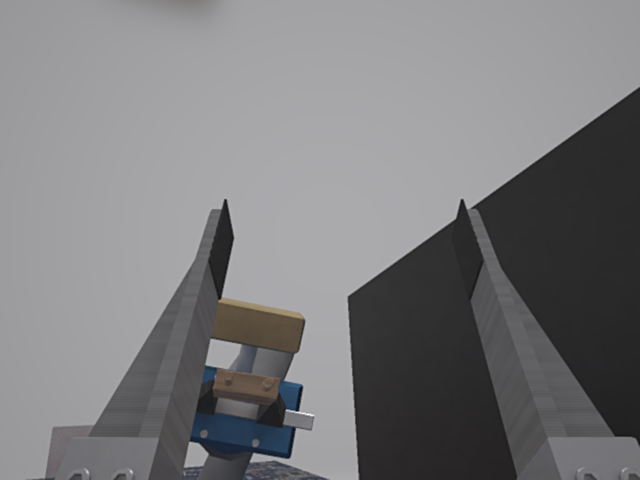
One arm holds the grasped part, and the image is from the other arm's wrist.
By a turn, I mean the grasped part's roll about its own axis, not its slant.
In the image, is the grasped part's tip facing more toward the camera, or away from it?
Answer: Toward
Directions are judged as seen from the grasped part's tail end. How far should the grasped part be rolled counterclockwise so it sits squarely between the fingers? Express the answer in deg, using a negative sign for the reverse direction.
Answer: 2
